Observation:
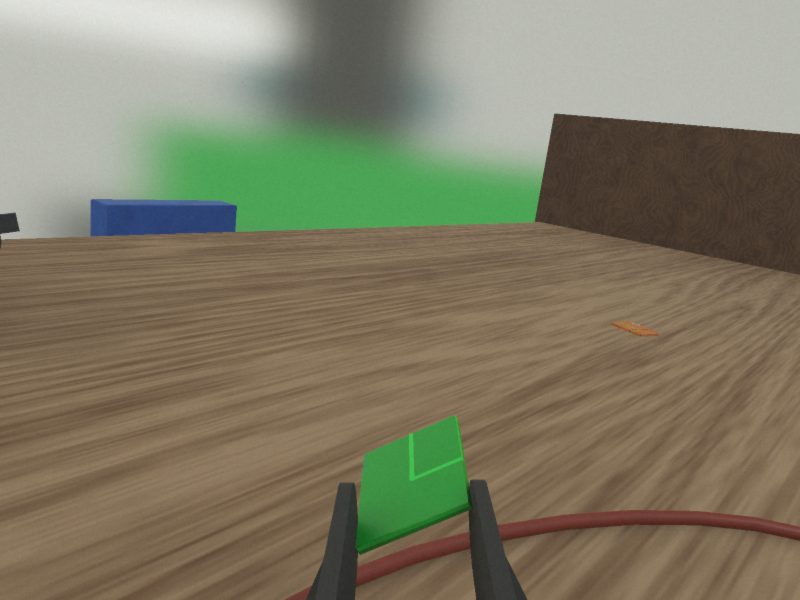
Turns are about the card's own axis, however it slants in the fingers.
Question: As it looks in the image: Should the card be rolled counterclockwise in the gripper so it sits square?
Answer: No

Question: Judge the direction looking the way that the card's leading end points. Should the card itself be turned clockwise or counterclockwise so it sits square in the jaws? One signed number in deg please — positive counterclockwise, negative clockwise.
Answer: -25.2

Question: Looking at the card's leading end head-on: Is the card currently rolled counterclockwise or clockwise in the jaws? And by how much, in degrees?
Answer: 25.2 degrees clockwise

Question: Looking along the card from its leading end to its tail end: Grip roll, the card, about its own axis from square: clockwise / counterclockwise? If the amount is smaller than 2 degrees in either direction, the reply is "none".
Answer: Clockwise
